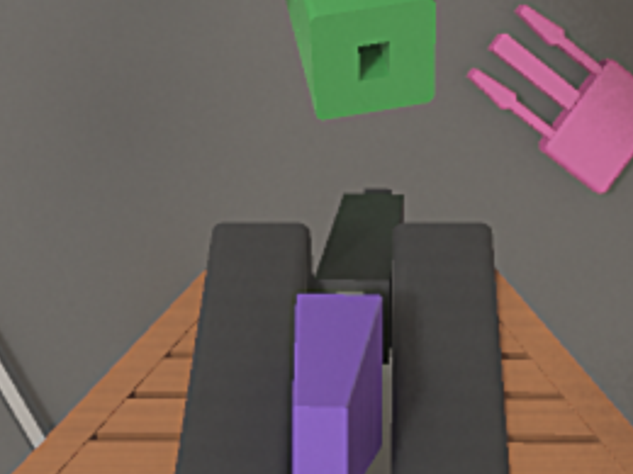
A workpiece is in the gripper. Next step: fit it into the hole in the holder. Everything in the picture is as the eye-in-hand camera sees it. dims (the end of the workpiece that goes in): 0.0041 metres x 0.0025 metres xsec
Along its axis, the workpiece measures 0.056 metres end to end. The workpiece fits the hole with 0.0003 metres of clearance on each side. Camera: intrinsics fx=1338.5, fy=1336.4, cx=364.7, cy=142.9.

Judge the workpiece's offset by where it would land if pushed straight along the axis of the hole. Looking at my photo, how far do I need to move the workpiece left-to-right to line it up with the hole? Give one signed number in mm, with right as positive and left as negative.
+3.7 mm
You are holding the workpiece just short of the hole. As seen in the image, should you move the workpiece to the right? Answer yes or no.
Yes
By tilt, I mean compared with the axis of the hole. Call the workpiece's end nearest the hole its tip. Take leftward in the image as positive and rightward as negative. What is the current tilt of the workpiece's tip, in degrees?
-7°
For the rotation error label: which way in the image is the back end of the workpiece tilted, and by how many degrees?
Left, 7°
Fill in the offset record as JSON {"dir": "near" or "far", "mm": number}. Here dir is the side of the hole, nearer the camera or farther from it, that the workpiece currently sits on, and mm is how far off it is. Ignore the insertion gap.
{"dir": "far", "mm": 6.8}
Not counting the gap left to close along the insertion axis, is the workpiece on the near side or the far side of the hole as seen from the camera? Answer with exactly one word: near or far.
far
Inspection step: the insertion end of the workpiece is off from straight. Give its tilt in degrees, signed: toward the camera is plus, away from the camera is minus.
-37°
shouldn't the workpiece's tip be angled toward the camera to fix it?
yes
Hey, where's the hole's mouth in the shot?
(374, 61)
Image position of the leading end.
(378, 206)
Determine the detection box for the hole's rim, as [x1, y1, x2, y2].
[358, 41, 390, 81]
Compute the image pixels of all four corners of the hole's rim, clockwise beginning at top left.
(358, 46), (389, 41), (390, 76), (359, 81)
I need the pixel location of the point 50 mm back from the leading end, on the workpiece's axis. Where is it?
(330, 413)
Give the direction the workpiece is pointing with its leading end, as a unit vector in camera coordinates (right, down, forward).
[0.07, -0.20, 0.98]
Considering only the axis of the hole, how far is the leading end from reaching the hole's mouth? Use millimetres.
12.4 mm
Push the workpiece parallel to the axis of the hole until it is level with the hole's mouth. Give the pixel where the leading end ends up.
(352, 118)
